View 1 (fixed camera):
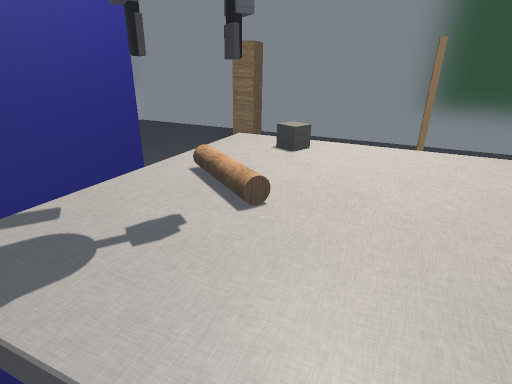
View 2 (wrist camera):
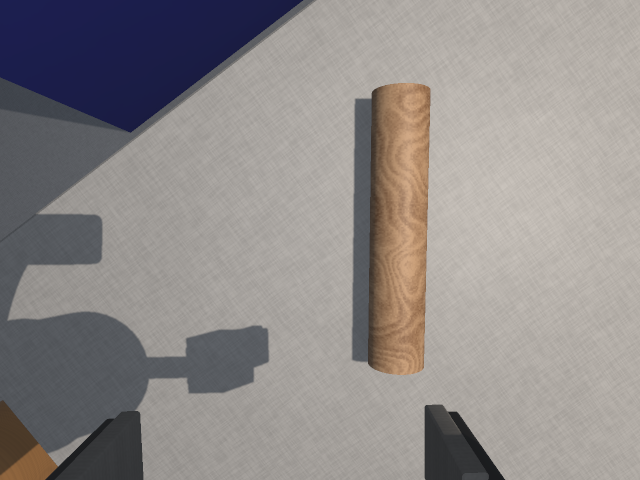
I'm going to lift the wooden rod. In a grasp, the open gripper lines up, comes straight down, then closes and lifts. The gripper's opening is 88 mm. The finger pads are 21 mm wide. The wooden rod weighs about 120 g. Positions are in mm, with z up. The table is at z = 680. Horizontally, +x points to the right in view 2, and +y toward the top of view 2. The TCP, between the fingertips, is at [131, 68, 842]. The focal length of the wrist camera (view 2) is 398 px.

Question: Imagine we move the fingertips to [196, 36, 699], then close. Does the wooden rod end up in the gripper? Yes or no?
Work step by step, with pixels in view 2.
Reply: Open fingertips: [333, 368] and [462, 365]
Their height above the table: 19 mm
Way in: clear.
The fingers overlap it by 19 mm from their tips.
Width at the pads: 36 mm
Once gripped, the pads press on it about 5° from head-on.
Weight: about 120 g
Center of mass: [398, 231], 88 mm horizontally from the middle of where it's gripped
The pads can hold that.
Answer: Yes

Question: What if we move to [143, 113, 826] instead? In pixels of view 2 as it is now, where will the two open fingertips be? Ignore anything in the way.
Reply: [193, 295] and [447, 290]

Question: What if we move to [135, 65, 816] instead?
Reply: [181, 416] and [414, 411]

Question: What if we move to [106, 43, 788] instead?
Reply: [140, 432] and [335, 428]

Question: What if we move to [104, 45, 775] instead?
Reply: [147, 411] and [329, 407]

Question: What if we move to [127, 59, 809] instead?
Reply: [169, 421] and [391, 417]

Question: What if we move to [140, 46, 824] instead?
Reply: [189, 477] and [433, 471]
